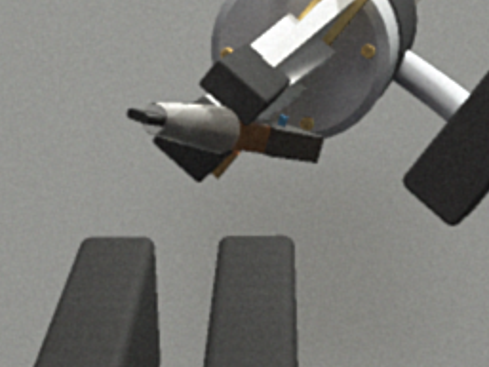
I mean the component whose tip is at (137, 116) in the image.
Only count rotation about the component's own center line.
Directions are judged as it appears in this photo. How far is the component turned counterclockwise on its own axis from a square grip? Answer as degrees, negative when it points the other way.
26
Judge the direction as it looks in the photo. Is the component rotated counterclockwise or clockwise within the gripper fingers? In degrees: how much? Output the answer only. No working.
Counterclockwise, 26 degrees
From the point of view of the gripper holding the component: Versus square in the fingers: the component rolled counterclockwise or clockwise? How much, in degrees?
Clockwise, 26 degrees
